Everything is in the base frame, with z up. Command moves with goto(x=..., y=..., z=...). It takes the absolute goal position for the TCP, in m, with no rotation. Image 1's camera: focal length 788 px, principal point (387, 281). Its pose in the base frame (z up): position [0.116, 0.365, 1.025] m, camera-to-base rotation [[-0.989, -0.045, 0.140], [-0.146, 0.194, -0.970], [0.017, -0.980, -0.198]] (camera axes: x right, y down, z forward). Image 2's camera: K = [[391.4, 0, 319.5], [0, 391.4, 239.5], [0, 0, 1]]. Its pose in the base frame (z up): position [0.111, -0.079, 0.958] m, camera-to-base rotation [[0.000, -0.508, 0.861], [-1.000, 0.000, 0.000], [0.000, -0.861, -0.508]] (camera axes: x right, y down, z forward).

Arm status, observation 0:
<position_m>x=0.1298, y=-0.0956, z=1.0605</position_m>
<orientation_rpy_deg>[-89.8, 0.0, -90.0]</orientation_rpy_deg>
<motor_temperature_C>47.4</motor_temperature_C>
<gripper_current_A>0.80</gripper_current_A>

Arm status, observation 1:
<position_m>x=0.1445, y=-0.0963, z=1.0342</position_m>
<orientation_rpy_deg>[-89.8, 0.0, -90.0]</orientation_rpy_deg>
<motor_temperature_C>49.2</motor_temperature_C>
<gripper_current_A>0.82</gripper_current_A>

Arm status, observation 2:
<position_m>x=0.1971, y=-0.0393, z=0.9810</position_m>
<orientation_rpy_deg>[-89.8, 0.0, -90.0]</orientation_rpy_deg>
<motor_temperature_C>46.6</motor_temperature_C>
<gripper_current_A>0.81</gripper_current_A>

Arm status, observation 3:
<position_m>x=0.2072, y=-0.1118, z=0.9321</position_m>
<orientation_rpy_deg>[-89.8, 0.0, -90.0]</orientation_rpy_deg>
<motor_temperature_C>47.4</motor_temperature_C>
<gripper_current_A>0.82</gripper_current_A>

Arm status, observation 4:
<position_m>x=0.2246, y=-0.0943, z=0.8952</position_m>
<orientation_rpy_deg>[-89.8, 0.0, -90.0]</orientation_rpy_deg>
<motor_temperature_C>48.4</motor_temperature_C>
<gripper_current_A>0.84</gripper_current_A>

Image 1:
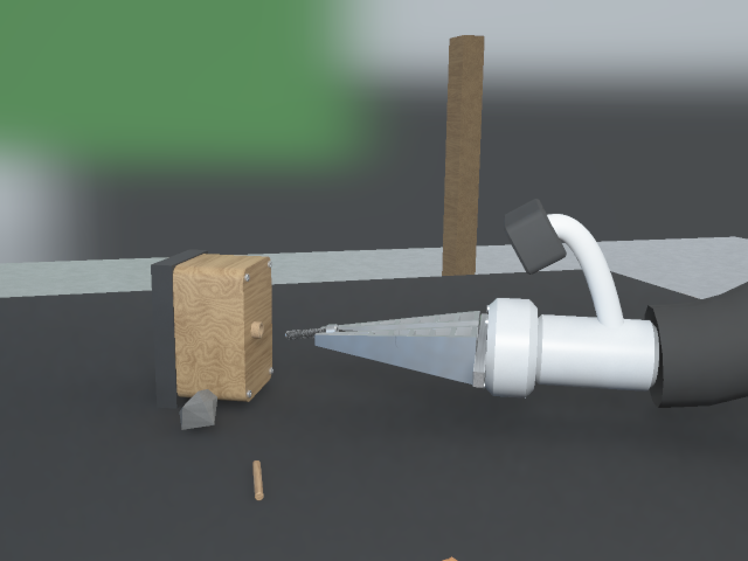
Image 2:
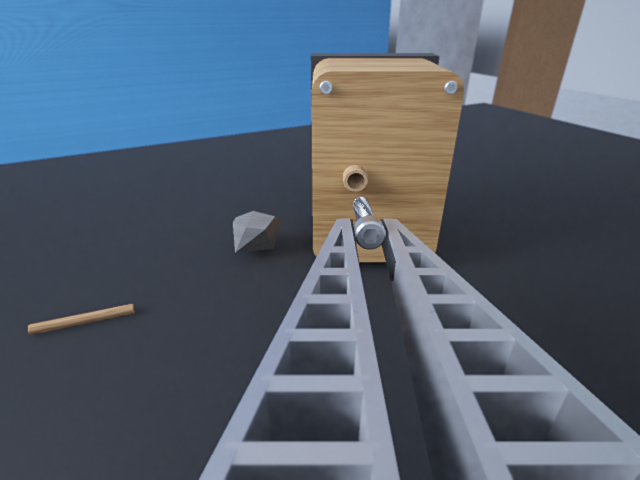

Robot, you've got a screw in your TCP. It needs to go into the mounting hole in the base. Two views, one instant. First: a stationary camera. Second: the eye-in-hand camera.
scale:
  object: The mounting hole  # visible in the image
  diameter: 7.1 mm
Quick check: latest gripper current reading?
0.84 A

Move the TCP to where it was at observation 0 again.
goto(x=0.1298, y=-0.0956, z=1.0605)

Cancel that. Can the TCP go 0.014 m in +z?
goto(x=0.2246, y=-0.0943, z=0.9092)
